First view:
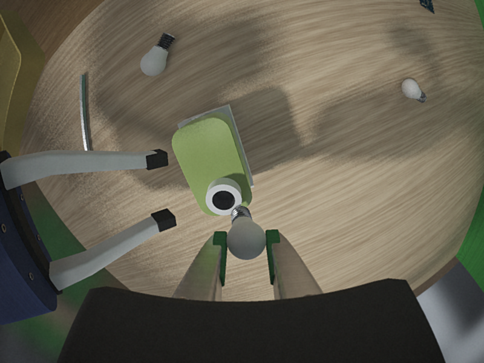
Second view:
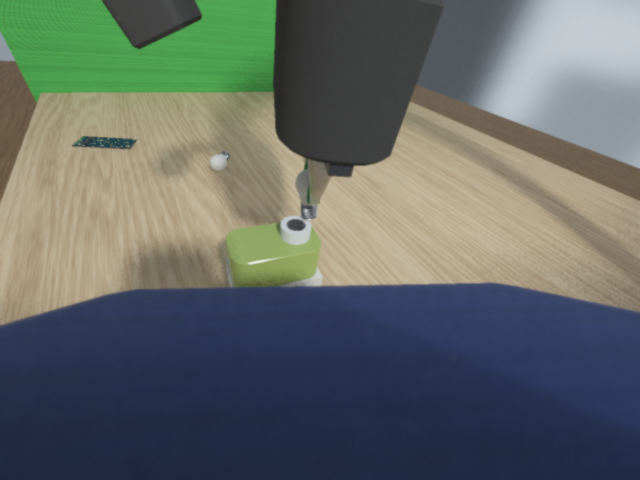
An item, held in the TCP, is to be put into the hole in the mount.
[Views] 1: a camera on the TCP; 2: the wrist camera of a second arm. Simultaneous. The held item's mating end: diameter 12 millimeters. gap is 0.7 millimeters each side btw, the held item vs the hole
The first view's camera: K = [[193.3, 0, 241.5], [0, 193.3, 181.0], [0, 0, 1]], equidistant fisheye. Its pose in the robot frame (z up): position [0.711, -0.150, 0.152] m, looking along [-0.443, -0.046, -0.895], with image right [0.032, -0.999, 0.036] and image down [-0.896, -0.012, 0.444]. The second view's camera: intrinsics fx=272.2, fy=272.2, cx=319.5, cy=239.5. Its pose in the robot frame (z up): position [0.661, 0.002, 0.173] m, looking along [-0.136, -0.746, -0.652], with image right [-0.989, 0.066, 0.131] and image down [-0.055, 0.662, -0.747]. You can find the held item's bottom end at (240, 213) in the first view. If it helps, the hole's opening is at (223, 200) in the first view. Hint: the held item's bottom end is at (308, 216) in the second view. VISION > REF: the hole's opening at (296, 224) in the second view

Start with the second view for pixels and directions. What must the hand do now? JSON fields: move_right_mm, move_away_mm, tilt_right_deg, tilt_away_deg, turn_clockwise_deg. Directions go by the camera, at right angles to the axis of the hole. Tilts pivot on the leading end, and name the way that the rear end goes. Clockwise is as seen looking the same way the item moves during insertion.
{"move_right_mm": -7.8, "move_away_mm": -10.5, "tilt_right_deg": 4, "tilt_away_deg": -5, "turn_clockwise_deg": 0}
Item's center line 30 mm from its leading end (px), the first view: (248, 247)
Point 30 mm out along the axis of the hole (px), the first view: (220, 236)
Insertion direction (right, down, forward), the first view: [-0.04, -0.44, 0.90]
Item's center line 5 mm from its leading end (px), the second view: (308, 210)
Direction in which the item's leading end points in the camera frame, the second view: [-0.07, 0.81, 0.59]
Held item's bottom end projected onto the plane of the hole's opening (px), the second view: (308, 217)
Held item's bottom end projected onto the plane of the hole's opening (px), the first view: (240, 213)
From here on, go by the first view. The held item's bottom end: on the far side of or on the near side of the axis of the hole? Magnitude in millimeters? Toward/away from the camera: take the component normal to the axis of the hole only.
Far side, 8.6 mm
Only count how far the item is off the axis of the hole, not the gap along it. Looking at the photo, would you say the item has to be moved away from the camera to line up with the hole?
No
